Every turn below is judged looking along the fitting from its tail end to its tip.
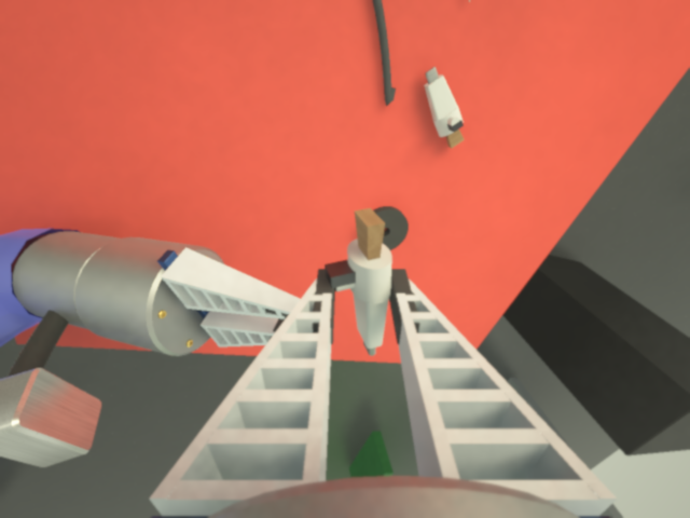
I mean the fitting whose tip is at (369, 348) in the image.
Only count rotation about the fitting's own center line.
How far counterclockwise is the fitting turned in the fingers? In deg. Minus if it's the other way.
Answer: 18
